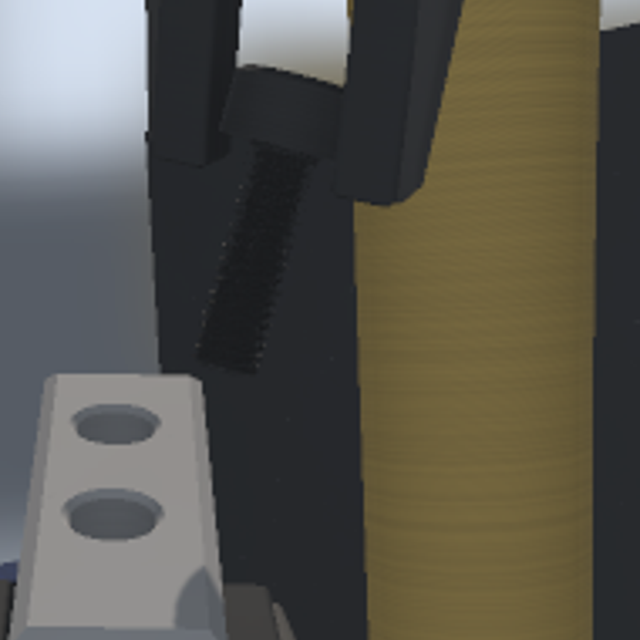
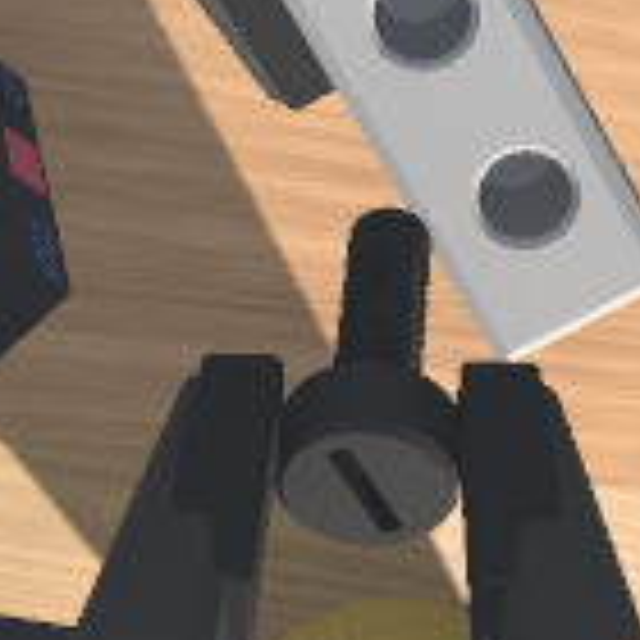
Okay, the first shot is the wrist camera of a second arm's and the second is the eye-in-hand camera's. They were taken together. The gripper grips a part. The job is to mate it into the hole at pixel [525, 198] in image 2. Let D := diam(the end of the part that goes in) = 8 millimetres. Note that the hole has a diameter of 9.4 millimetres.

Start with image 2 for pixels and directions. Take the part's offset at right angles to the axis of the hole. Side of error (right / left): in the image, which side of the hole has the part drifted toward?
Left

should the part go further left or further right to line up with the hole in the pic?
further right

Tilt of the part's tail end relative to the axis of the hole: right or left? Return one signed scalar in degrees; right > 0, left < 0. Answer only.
-8

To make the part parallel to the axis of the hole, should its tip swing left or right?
left

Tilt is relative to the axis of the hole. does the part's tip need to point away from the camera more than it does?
yes

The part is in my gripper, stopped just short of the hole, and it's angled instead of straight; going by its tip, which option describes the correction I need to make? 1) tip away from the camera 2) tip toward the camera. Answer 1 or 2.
1

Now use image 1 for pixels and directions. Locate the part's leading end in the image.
(223, 368)

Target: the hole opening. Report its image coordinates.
(115, 423)

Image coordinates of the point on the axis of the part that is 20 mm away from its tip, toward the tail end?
(273, 192)

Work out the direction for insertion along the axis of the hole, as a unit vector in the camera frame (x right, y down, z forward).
[-0.02, 0.88, 0.48]

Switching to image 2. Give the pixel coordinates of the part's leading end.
(390, 237)

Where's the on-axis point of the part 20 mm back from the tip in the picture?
(376, 386)

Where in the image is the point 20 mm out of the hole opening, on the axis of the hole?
(546, 269)

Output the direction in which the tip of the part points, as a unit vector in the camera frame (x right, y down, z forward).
[0.06, -0.63, 0.78]

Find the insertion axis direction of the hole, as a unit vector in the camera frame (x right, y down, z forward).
[-0.03, -0.32, 0.95]

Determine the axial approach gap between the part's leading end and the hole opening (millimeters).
10.4

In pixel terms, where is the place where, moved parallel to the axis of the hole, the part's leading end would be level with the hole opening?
(388, 201)

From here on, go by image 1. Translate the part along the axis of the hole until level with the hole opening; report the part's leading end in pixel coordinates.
(218, 450)
